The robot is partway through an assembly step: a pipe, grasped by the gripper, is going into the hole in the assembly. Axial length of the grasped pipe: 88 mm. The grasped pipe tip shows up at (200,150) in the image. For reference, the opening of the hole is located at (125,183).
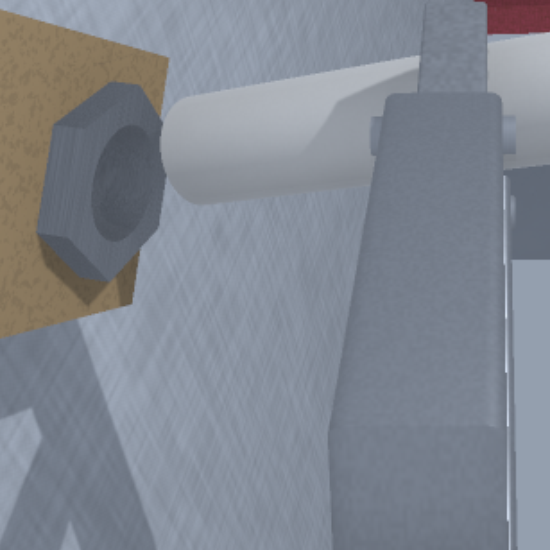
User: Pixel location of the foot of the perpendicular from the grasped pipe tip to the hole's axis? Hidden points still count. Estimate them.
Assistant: (178,190)

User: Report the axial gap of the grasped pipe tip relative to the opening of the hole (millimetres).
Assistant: 10 mm

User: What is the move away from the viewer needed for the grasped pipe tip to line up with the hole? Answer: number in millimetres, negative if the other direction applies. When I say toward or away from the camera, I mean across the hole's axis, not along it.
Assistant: -6

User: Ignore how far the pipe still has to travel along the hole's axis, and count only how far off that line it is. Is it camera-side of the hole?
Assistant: No.

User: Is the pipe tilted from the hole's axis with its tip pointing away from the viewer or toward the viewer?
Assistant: away

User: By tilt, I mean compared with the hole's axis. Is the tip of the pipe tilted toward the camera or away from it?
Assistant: away

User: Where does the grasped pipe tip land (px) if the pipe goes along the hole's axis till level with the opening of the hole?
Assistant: (149,143)

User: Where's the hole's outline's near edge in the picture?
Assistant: (93,180)
